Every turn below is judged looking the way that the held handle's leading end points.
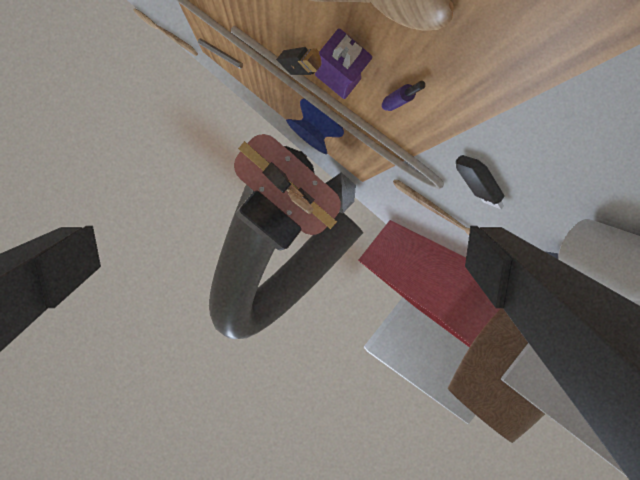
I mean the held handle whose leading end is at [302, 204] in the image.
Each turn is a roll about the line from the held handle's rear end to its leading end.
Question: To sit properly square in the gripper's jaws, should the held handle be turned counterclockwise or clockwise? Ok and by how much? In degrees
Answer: Counterclockwise, 3°
